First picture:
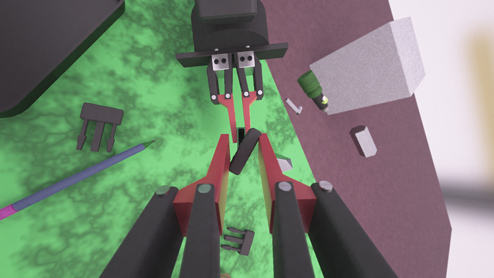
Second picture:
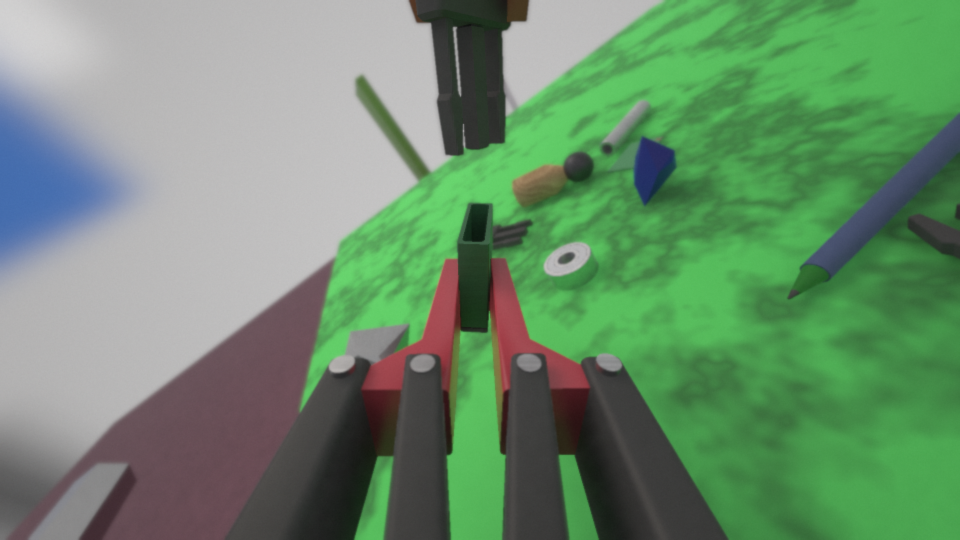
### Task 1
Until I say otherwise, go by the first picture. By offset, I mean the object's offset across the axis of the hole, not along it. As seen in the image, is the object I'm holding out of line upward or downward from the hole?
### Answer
downward
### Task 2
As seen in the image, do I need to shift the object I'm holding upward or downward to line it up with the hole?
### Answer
upward
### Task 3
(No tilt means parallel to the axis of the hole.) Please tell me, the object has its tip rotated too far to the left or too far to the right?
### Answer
Too far to the left.
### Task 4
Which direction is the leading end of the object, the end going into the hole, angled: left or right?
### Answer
left
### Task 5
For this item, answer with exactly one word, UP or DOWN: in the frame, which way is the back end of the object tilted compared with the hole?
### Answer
DOWN
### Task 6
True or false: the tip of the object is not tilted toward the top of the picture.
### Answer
False
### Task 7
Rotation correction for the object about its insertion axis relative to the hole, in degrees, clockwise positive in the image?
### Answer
-30
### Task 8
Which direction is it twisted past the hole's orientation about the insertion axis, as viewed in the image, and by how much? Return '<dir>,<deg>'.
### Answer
clockwise,30
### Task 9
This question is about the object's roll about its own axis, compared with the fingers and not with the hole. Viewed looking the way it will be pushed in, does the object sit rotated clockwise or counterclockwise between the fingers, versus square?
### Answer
clockwise
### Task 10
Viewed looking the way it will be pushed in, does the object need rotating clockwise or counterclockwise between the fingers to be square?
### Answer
counterclockwise
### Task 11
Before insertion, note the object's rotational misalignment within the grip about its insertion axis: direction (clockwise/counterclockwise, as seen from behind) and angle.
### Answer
Clockwise, 31°
